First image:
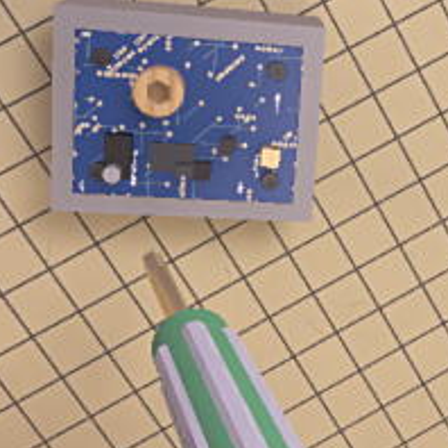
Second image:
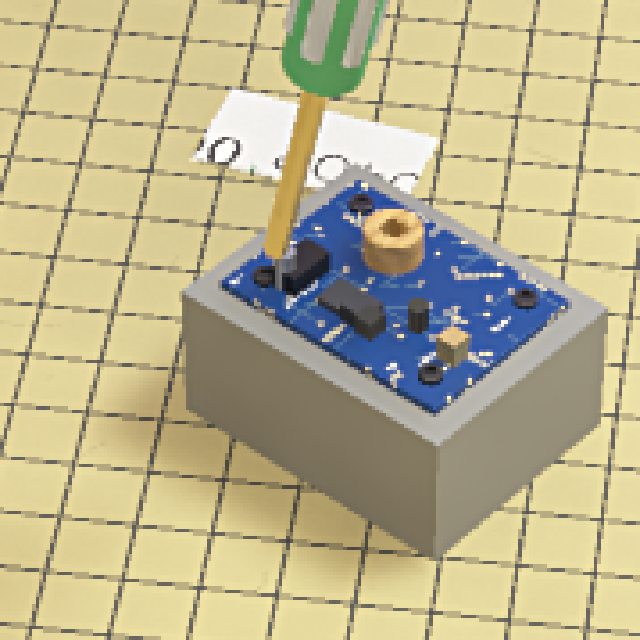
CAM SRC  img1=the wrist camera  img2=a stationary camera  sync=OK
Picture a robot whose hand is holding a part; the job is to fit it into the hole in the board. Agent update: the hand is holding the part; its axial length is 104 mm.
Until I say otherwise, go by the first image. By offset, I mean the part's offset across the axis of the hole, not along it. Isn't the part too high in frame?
No
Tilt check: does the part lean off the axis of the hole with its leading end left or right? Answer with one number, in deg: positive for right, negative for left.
-14.1
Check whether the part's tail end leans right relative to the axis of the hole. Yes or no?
Yes
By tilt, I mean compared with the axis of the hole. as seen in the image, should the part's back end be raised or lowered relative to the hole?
it should be raised.
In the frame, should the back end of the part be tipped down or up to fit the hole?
up
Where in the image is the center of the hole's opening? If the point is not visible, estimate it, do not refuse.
(157, 93)
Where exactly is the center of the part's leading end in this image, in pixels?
(152, 259)
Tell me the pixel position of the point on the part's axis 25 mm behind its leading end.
(173, 304)
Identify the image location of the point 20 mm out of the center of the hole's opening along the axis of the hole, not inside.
(147, 110)
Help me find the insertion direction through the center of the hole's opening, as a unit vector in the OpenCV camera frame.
[-0.21, -0.24, 0.95]
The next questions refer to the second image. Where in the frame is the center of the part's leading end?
(275, 250)
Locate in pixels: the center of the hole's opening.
(393, 226)
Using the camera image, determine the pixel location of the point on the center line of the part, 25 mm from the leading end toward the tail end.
(301, 145)
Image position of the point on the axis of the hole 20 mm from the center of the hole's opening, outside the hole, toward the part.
(394, 130)
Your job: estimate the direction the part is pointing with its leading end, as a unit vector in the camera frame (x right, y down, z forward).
[-0.22, 0.44, 0.87]
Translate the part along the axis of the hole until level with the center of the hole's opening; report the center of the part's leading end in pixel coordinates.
(276, 324)
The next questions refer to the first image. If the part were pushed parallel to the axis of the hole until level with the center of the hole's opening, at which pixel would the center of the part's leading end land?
(159, 236)
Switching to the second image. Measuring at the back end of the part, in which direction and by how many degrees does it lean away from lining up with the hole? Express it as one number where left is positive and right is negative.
-10.6°
